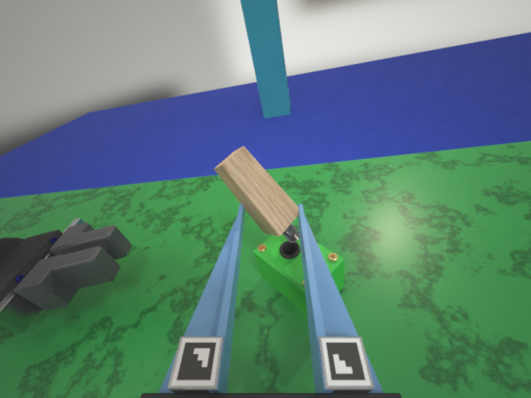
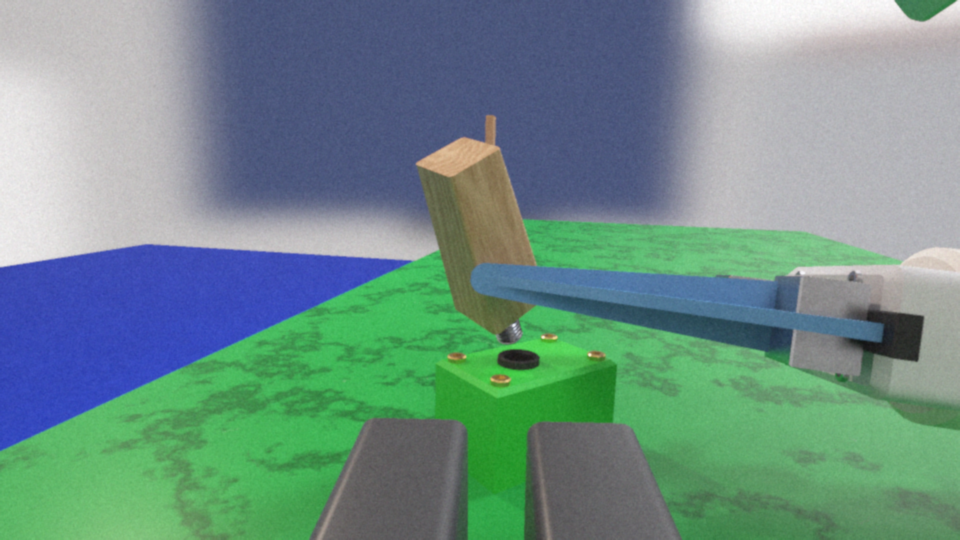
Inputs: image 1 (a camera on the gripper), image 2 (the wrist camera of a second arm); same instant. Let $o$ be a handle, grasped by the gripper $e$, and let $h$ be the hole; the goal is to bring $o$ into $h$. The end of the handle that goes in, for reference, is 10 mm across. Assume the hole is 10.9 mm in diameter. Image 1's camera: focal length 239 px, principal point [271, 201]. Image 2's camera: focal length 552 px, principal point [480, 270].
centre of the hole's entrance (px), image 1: [289, 248]
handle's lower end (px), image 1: [295, 238]
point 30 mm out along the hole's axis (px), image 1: [283, 217]
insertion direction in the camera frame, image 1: [0.18, 0.77, 0.61]
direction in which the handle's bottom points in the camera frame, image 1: [0.60, 0.73, 0.31]
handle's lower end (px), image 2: [509, 335]
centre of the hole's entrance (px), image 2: [518, 355]
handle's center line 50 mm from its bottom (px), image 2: [476, 221]
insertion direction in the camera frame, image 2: [-0.02, 0.98, 0.18]
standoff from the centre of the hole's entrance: 5 mm
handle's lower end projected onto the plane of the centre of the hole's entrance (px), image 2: [509, 350]
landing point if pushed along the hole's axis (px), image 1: [296, 243]
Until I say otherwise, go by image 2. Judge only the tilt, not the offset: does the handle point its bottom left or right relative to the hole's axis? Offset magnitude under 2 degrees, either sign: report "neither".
right
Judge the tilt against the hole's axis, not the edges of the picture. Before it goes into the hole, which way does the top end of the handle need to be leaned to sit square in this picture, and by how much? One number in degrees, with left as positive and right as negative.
-13°
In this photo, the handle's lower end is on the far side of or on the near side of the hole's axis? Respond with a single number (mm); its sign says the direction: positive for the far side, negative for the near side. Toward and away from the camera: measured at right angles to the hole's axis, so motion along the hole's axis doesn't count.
+5
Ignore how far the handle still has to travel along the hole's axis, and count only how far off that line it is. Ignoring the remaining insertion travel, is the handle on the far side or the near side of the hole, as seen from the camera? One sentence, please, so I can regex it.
It is on the far side.
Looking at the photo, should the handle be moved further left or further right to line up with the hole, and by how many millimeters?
Further right, 3 mm
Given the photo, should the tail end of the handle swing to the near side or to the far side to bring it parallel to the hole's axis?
far side
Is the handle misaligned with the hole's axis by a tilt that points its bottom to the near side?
no
